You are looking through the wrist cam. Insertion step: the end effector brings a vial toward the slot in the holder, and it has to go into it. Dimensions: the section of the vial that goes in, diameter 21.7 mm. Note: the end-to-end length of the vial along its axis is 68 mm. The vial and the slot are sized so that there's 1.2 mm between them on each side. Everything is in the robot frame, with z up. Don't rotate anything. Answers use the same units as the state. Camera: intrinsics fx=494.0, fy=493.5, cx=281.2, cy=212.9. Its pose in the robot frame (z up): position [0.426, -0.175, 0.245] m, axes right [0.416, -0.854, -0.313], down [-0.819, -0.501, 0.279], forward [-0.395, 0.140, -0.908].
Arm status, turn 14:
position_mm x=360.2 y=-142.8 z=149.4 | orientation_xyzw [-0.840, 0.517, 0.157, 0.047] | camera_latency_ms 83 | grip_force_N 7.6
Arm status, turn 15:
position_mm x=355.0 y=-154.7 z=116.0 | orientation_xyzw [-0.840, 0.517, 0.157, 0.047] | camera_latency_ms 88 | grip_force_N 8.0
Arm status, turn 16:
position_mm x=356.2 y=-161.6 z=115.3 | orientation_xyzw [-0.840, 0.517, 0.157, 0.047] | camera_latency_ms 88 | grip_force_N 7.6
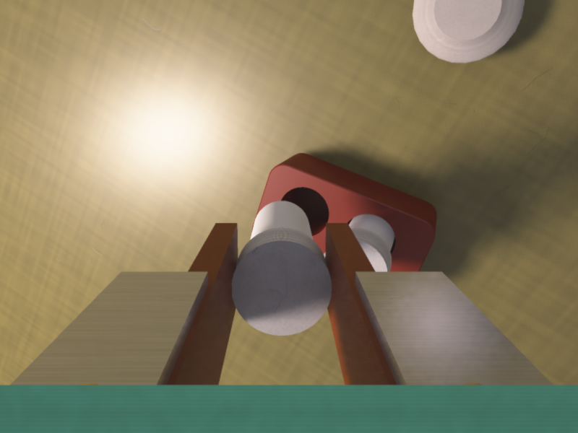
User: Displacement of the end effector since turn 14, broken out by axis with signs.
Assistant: x=-4.0 y=-18.8 z=-34.1

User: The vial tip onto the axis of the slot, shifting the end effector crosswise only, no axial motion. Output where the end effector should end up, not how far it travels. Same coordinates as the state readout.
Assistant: x=351.6 y=-162.4 z=115.3

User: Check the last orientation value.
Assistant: [-0.840, 0.517, 0.157, 0.047]
